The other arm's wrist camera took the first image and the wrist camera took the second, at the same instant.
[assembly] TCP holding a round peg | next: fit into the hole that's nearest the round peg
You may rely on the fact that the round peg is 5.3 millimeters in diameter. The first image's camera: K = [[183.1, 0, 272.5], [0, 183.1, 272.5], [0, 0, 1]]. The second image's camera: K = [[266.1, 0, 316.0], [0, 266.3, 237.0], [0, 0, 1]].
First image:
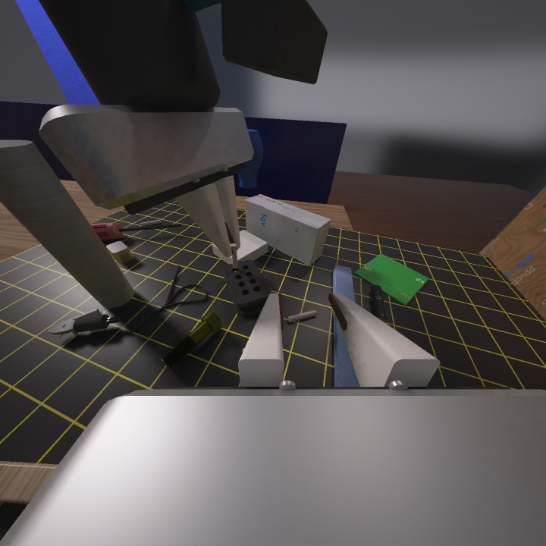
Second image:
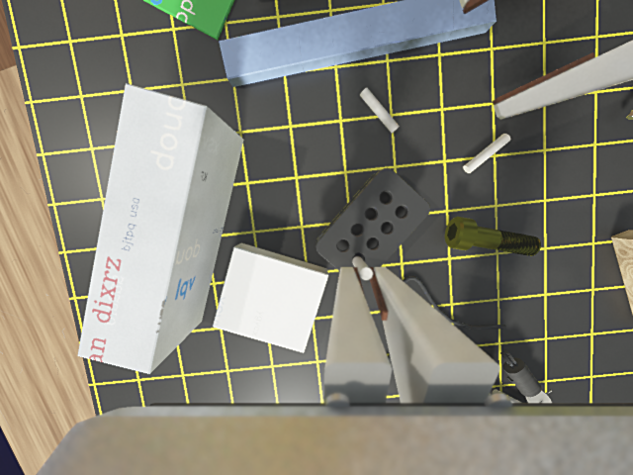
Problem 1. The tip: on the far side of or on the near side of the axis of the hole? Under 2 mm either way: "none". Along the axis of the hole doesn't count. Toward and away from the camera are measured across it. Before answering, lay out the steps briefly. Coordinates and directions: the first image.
The first image: tip at (235, 266), hole at (235, 269)
The second image: tip at (357, 261), hole at (359, 259)
Let g be the gap along the axis, d the offset away from the first image's camera, and s the offset to the right in the first image
s ≈ 0.3 mm
In the first image it looks 3.4 mm out along the axis: 0.75 g + 0.66 d = 3.4
In the second image it looks -1.4 mm across the axis (right is positive): -1.0 d + 0.02 s = -1.4
Solving: g = 3.3 mm, d = 1.4 mm
So: none
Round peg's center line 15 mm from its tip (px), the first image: (234, 255)
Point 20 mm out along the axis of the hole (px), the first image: (233, 255)
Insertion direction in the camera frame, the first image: [-0.04, 0.74, 0.68]
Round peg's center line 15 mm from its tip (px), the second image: (361, 267)
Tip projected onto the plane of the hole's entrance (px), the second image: (356, 260)
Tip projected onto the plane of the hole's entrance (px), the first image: (235, 269)

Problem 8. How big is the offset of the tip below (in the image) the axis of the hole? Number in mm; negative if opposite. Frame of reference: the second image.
+0.7

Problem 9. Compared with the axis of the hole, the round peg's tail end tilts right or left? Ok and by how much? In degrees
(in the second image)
1 degree left
